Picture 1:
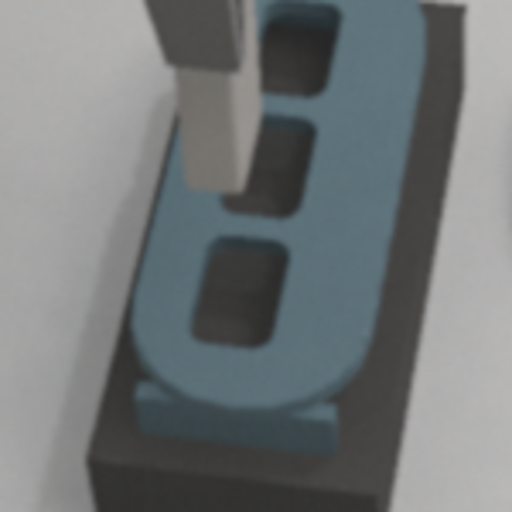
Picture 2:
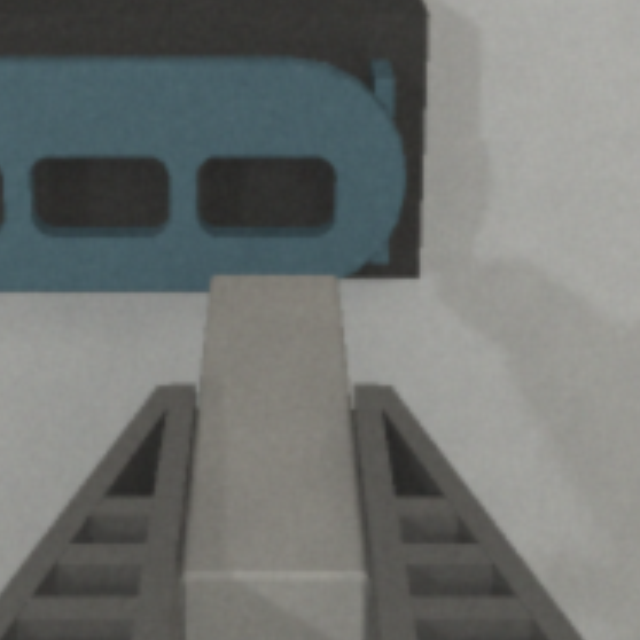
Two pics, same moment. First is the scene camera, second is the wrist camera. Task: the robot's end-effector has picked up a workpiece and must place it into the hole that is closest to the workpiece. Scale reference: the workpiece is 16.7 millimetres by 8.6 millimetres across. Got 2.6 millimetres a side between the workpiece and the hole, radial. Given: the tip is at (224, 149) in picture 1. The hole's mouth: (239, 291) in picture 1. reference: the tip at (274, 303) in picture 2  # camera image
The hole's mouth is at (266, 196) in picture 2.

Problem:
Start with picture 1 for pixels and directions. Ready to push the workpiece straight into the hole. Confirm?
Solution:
Yes. It's lined up and straight, so push it straight in.
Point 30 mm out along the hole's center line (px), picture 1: (228, 172)
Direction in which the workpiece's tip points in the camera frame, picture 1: [0.02, 0.61, 0.79]
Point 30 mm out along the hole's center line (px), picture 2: (264, 280)
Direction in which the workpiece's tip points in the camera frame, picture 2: [0.00, -0.31, 0.95]
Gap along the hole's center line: 0.0368 m
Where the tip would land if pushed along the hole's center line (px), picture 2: (274, 197)
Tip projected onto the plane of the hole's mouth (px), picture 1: (238, 297)
